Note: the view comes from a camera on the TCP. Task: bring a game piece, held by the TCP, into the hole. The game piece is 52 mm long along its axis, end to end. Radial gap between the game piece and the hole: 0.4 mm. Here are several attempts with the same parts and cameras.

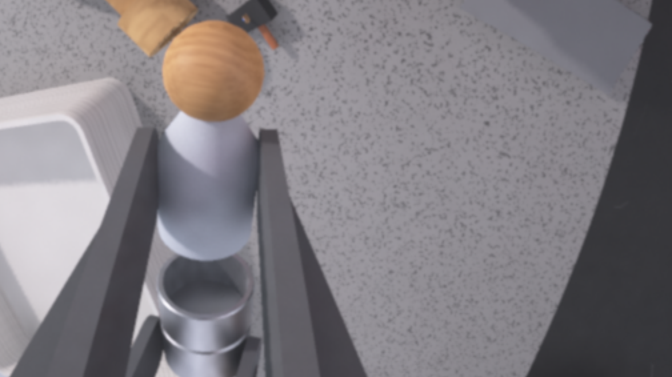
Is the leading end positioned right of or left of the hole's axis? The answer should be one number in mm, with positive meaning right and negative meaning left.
0.1
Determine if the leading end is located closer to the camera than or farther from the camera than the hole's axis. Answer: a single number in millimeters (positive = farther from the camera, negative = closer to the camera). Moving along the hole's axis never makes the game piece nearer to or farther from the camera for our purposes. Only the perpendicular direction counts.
-1.8
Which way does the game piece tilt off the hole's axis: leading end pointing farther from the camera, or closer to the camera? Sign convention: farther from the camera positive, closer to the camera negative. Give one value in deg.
0.3
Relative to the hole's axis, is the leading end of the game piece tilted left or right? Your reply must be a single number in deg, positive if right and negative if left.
-2.9
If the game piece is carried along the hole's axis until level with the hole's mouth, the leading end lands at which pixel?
(205, 285)

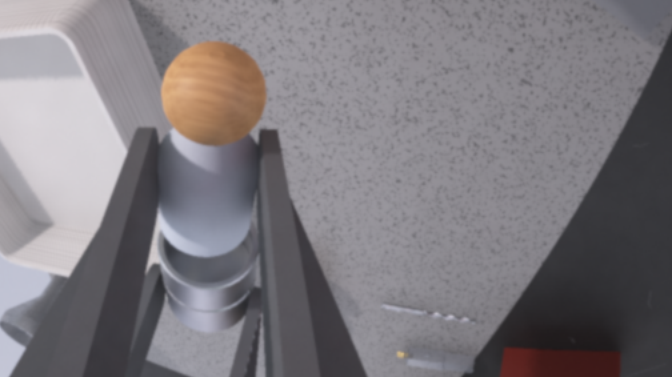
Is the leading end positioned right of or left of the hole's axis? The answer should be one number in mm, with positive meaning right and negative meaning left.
-0.5
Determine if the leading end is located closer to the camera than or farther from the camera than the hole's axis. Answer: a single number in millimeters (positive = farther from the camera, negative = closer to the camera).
1.8
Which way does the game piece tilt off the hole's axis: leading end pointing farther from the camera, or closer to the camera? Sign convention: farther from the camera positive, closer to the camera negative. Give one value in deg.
-3.9
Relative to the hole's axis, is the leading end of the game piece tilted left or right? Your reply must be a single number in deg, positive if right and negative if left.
-3.7
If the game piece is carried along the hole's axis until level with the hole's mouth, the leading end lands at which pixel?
(205, 236)

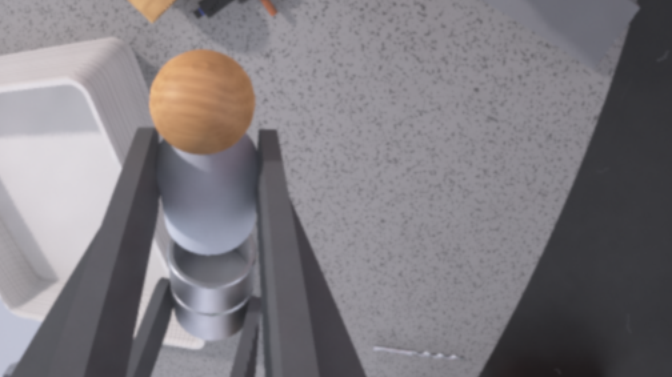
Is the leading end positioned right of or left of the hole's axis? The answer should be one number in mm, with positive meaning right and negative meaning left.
-0.3
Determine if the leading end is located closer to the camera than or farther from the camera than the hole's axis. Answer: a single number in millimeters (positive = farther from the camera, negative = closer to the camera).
-9.3
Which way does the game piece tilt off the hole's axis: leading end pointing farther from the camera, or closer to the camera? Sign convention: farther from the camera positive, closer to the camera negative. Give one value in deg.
8.3
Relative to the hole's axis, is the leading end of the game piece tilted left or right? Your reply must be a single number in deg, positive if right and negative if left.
1.5
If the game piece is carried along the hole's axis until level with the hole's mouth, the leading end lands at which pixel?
(211, 277)
